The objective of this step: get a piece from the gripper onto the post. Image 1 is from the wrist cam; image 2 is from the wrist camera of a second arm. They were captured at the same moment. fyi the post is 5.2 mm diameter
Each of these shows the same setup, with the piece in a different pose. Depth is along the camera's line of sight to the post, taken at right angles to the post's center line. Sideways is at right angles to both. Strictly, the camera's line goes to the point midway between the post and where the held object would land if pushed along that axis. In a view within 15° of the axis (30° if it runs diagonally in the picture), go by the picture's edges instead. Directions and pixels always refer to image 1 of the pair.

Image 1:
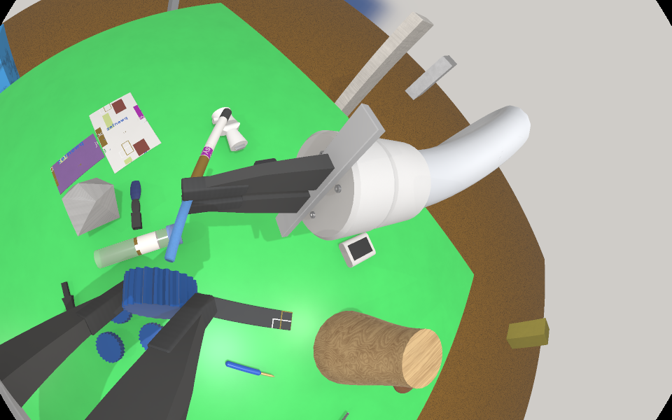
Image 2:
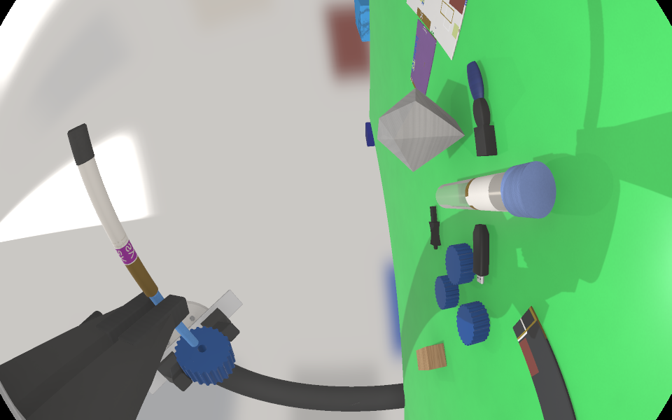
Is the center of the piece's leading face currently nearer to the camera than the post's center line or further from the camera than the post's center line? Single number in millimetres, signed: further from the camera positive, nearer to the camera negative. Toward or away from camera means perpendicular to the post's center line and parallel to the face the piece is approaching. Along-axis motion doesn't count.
0
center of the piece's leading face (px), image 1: (160, 281)
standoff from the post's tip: 10 mm

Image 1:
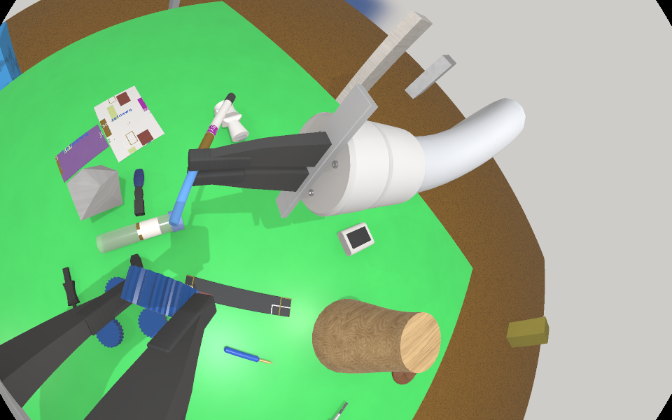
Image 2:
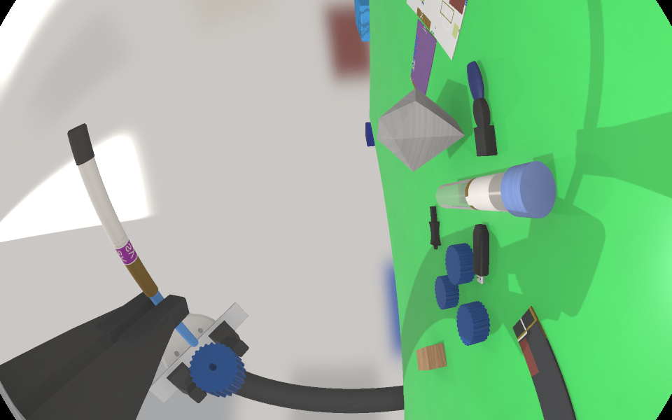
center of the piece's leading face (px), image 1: (164, 281)
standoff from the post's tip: 27 mm

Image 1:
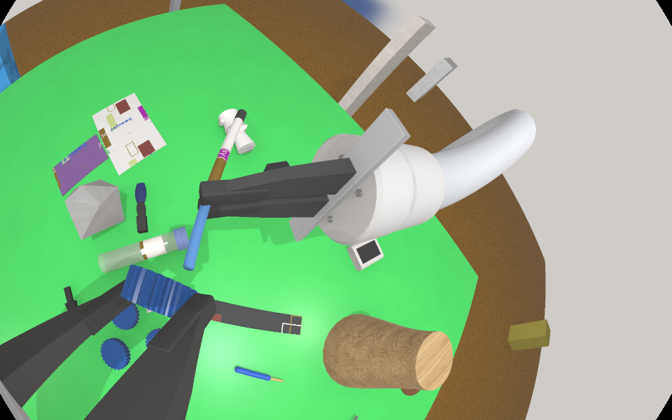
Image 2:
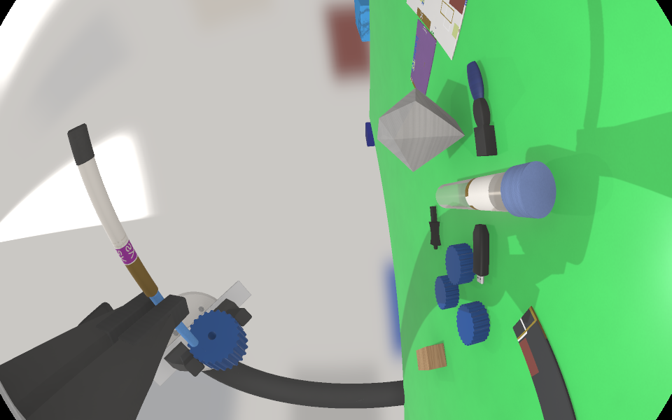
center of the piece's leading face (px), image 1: (165, 281)
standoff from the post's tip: 7 mm

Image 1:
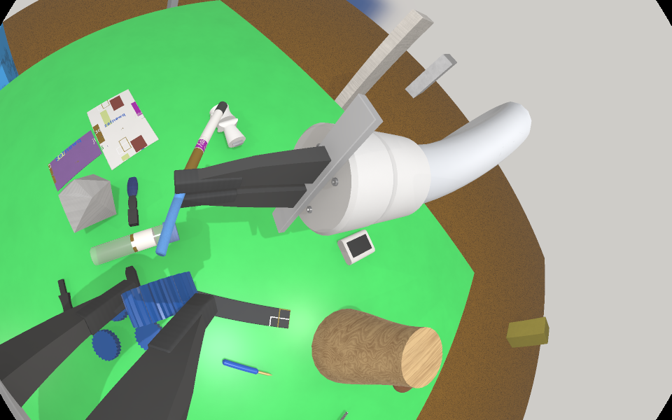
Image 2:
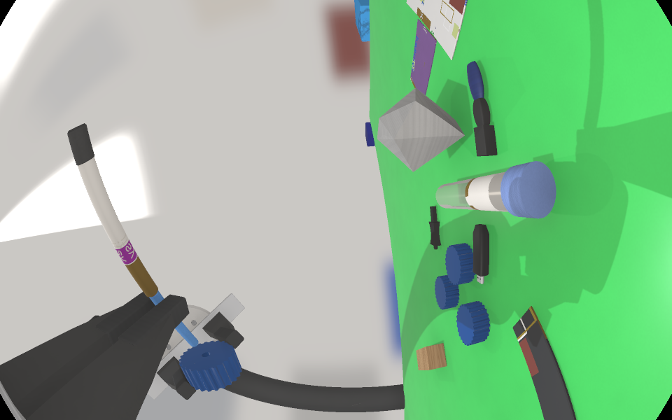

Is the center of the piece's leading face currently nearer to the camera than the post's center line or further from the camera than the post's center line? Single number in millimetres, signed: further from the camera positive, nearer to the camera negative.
+1
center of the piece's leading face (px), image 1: (155, 283)
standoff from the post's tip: 13 mm

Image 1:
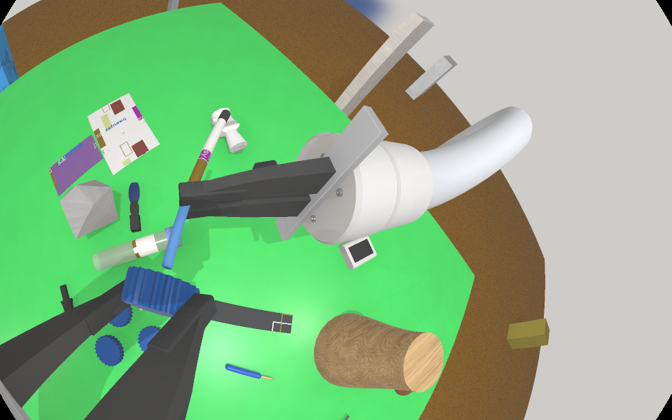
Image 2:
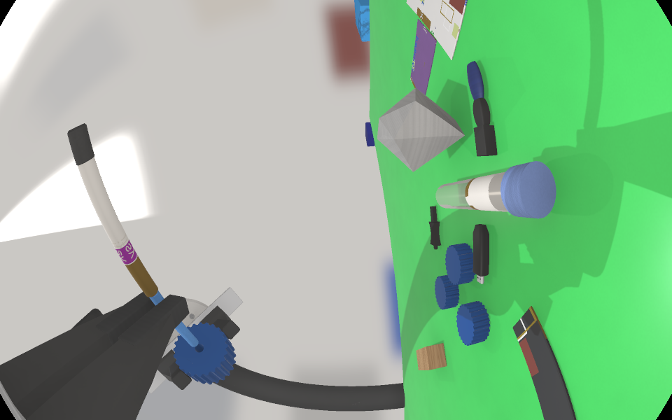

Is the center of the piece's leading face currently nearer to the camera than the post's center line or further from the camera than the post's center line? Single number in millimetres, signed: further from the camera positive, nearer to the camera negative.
0
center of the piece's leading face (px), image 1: (163, 281)
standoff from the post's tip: 6 mm

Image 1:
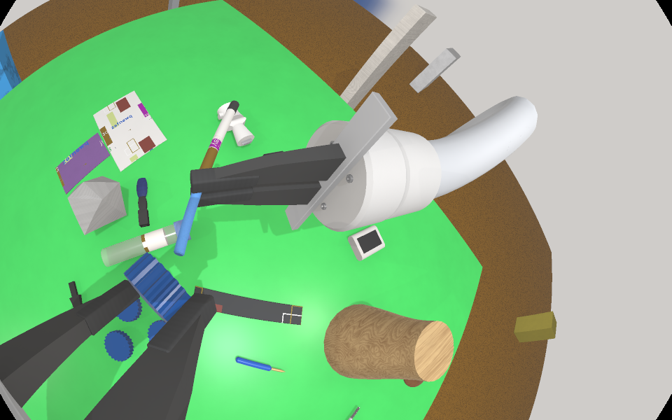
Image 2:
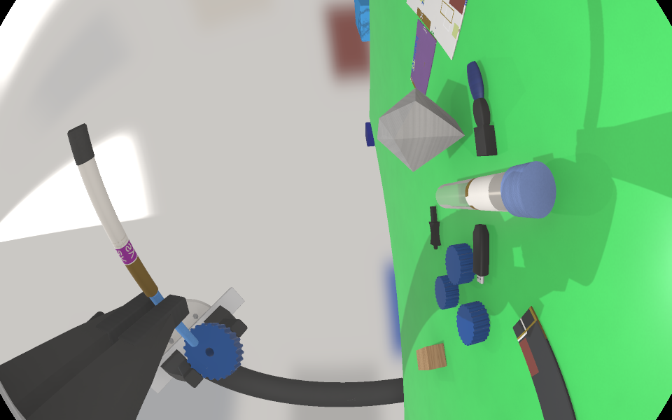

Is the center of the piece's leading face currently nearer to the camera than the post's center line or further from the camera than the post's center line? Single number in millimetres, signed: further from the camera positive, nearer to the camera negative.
+3
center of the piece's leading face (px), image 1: (170, 283)
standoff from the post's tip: 13 mm
